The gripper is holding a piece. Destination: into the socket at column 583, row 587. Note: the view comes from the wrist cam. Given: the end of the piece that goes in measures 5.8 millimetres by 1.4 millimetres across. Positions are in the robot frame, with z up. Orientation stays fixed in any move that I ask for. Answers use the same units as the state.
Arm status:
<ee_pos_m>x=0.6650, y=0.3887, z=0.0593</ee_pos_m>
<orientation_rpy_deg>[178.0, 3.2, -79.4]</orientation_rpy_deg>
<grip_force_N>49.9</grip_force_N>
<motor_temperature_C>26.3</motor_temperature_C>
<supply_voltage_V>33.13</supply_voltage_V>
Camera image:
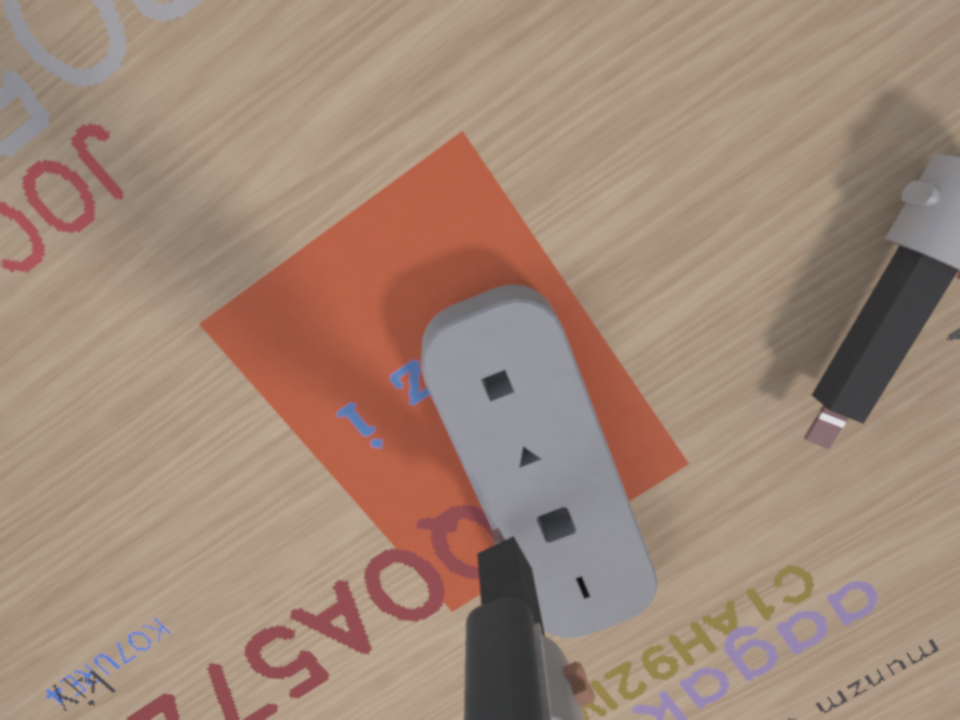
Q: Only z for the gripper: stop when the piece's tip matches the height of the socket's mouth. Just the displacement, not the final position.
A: x=0.0000, y=0.0000, z=-0.0027
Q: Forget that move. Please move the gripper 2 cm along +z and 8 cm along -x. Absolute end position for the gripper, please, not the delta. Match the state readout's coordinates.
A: x=0.5850, y=0.3887, z=0.0793
